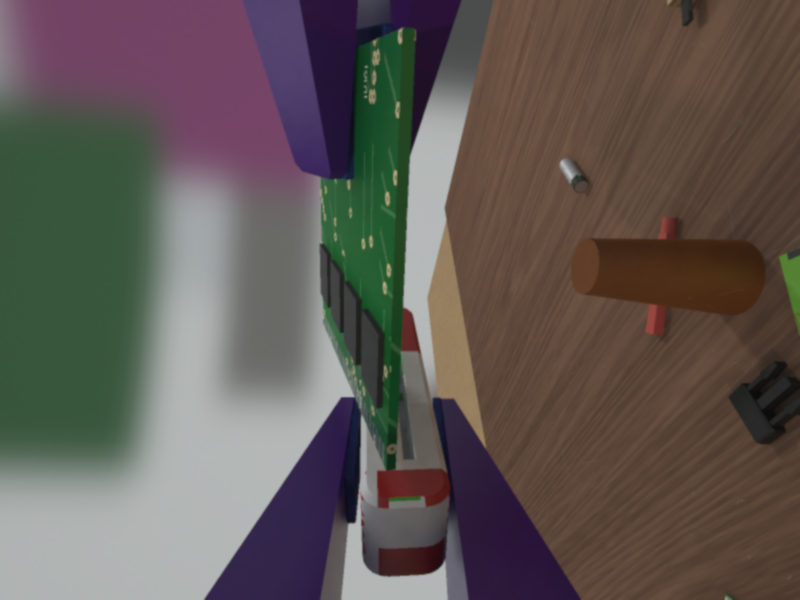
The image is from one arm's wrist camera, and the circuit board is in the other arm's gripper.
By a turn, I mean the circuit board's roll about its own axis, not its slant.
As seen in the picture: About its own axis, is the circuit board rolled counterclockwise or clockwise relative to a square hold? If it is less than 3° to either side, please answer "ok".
clockwise
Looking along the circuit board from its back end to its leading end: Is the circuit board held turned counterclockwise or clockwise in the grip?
clockwise
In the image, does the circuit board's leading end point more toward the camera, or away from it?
away
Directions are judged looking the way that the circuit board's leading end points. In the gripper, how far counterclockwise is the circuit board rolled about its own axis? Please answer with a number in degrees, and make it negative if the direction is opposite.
-16
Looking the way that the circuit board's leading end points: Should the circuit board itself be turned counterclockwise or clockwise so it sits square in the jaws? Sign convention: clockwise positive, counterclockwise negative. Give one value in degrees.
-16
